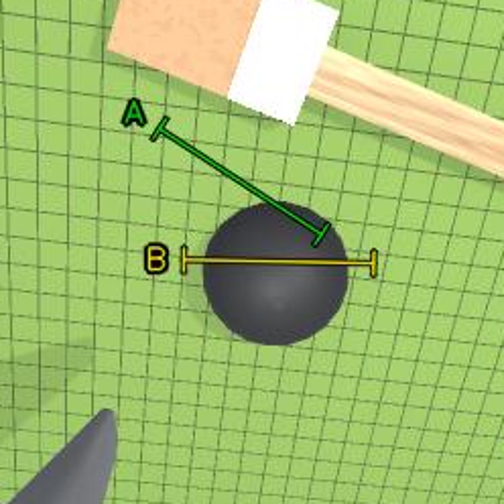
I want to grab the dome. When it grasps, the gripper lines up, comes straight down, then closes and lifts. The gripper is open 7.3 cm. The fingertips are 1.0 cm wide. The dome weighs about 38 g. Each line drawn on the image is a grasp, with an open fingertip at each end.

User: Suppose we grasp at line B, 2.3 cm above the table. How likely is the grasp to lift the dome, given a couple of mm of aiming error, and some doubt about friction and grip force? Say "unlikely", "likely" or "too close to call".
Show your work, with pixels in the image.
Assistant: Open fingertips: [183, 259] and [373, 263]
Way in: clear.
The fingers overlap it by 0.8 cm from their tips.
They meet a corner or a slope.
That's too steep for friction to hold.
Answer: unlikely
